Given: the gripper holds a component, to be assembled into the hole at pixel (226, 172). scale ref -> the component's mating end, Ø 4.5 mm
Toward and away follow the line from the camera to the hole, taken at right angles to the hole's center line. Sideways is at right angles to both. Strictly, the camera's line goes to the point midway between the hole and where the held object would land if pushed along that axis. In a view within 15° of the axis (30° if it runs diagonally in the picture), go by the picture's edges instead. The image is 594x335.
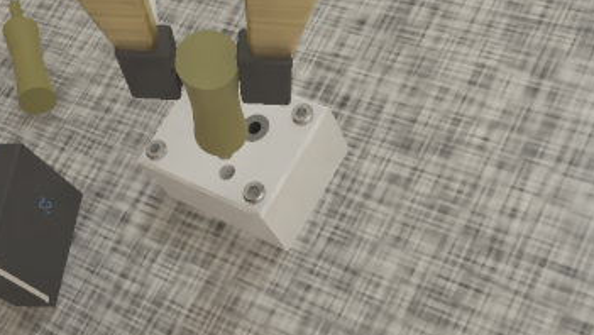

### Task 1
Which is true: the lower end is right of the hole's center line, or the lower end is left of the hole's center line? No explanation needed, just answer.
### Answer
right
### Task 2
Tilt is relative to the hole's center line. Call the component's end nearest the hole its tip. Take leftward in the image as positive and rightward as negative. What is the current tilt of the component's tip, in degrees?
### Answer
10°
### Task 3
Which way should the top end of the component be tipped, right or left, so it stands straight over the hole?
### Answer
It should be tipped left.
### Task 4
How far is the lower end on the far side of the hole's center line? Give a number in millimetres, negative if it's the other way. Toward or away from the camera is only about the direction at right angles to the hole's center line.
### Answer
-5.3
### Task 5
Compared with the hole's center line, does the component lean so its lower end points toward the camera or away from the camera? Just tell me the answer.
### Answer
away
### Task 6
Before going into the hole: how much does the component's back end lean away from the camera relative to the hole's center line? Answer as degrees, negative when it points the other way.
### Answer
-18
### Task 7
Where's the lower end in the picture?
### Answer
[224, 152]
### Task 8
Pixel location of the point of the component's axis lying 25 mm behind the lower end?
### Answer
[217, 113]
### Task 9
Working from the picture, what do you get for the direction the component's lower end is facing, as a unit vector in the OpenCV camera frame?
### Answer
[-0.03, 0.24, 0.97]
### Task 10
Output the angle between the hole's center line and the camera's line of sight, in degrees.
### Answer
37°
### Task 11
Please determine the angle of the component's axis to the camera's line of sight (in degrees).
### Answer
22°
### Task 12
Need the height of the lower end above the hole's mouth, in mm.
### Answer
14.3 mm
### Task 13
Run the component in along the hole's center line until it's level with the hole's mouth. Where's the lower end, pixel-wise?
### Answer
[244, 177]
